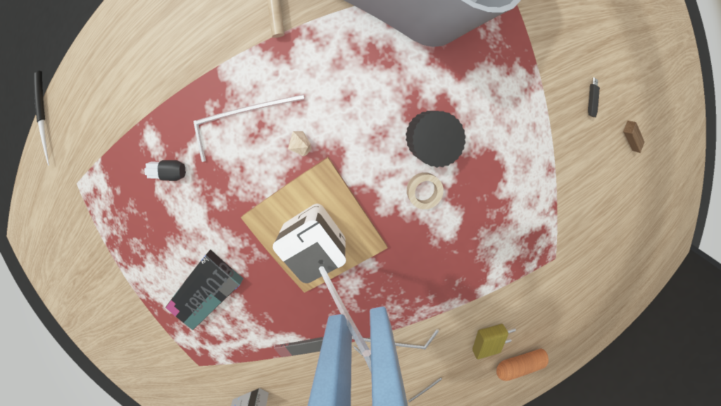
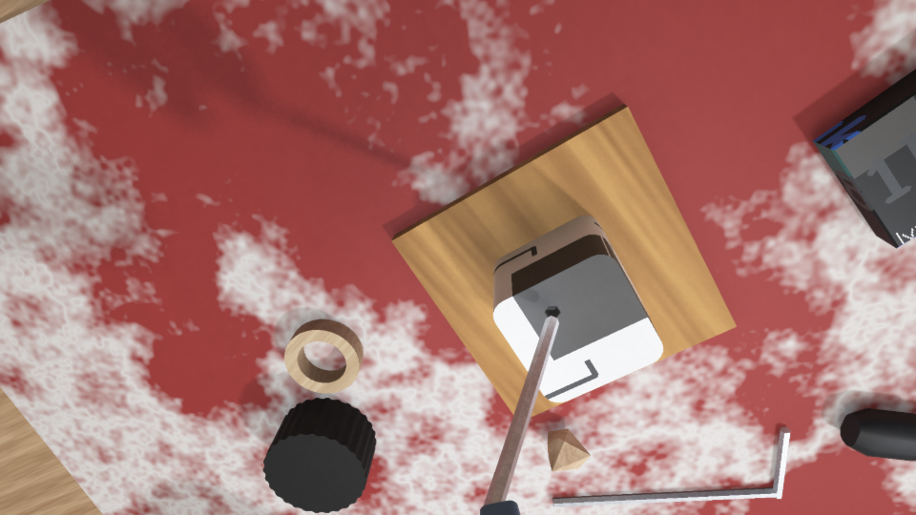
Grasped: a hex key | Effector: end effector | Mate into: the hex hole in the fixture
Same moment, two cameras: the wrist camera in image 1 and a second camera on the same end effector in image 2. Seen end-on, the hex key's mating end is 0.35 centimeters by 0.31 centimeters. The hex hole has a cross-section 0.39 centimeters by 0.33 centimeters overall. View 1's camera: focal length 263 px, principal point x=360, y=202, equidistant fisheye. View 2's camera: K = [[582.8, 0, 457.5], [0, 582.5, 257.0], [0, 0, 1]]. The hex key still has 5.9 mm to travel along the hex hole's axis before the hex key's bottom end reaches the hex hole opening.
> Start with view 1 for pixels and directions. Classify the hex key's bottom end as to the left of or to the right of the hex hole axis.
right

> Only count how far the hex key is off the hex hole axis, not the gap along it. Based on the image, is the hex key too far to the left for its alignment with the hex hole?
No

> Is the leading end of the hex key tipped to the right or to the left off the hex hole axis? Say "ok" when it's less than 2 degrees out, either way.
left

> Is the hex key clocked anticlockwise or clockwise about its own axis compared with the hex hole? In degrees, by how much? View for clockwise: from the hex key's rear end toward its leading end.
17 degrees clockwise

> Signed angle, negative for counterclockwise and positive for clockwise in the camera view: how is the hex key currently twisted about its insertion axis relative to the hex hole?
17°

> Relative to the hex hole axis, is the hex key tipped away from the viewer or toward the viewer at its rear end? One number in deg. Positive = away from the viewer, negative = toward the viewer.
-13

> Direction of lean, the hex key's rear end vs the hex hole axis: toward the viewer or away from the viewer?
toward
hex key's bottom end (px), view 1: x=321, y=268
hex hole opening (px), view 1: x=321, y=262
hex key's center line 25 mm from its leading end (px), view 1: x=330, y=286
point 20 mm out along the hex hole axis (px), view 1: x=318, y=280
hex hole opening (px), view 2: x=552, y=312
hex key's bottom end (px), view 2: x=552, y=320
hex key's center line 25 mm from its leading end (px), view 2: x=530, y=390
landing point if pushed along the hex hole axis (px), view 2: x=550, y=309
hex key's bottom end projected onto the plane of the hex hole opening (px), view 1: x=322, y=263
